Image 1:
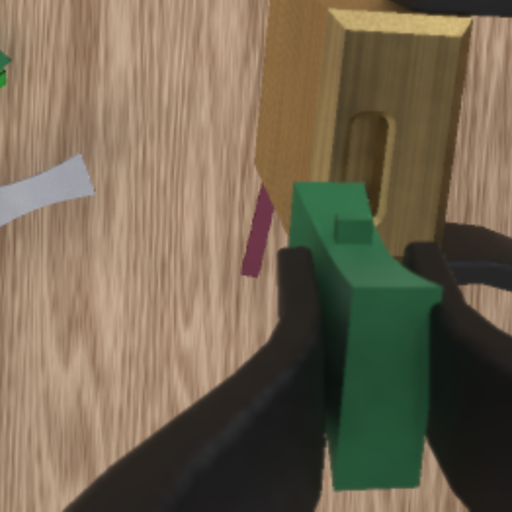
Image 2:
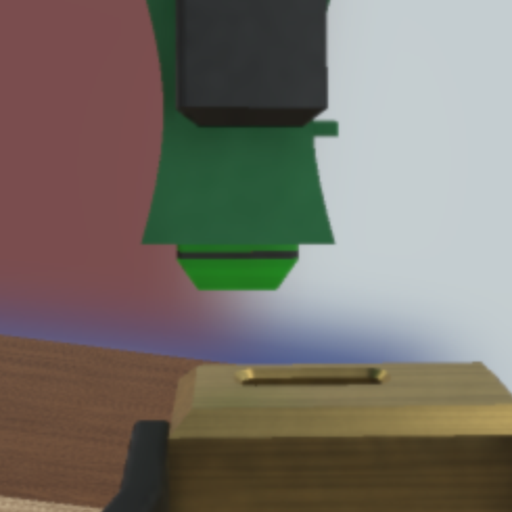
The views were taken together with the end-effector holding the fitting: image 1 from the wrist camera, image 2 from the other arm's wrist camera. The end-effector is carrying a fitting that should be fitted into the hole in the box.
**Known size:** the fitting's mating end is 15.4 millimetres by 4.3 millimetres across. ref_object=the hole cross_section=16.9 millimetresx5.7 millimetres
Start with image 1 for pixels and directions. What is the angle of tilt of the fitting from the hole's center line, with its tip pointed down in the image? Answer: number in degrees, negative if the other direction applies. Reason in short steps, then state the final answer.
Tip at (311,246)
30 mm back along its center line: (365,348)
If it were straight, that would be at (365,351)
The difference has a component of 2.8 px up in the image
At about 7.82 px/mm, that's 2.8 / 7.82 = 0.4 mm
Its rear end leans asin(0.4 / 30) = 1° that way, so its tip points down in the image
Answer: 1
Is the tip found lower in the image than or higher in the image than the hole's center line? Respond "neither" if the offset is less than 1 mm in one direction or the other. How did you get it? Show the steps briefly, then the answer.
Tip at (311,246), hole at (366,170)
Gap along the axis ≈ 8.9 mm
Pushed straight in, it lands at (299,222)
Its miss has a component of 48.0 px down in the image
Scale that way ≈ 6.19 px/mm
Offset = 48.0 / 6.19 = 7.8 mm
Answer: Lower
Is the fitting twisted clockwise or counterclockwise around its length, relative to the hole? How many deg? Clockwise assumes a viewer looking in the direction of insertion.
1° counterclockwise
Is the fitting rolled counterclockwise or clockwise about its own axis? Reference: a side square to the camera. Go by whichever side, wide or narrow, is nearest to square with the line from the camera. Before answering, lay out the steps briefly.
Across its tip, its midline runs from (302,246) to (321,246)
Square to the camera, that would run from (303,251) to (320,241)
So it's rolled about 31° clockwise
Answer: Clockwise
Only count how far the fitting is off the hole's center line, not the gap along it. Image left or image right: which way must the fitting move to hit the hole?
Image right
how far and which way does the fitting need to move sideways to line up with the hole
10.4 mm right
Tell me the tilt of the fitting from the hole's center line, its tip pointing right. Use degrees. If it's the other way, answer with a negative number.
0
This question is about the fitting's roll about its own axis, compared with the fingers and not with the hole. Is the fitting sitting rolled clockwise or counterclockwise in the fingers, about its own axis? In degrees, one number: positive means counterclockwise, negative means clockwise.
-6
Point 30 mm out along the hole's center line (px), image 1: (429,251)
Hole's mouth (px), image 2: (311,376)
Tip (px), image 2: (237,288)
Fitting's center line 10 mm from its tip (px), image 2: (237,210)
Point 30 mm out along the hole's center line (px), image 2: (309,125)
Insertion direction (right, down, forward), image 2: [0.01, 1.00, 0.08]
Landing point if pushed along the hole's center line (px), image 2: (238,357)
